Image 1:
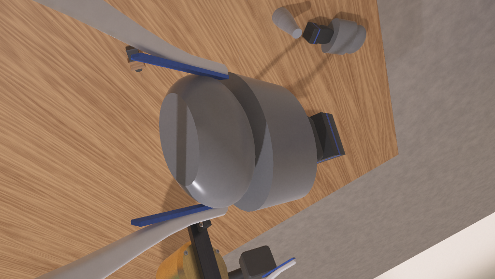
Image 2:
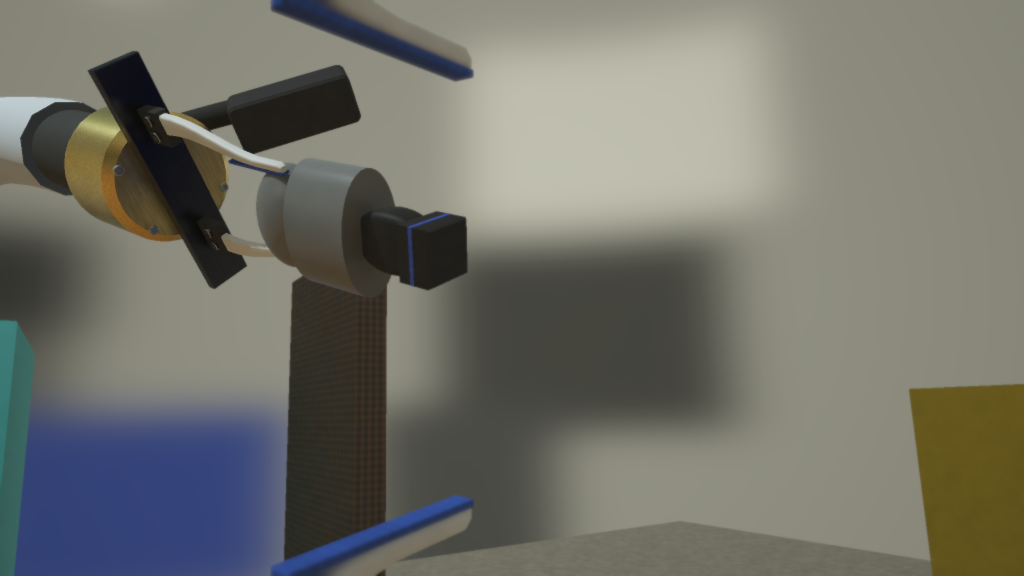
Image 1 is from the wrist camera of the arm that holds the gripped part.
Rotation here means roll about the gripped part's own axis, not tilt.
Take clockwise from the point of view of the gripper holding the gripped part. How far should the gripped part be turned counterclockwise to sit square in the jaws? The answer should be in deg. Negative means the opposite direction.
-19
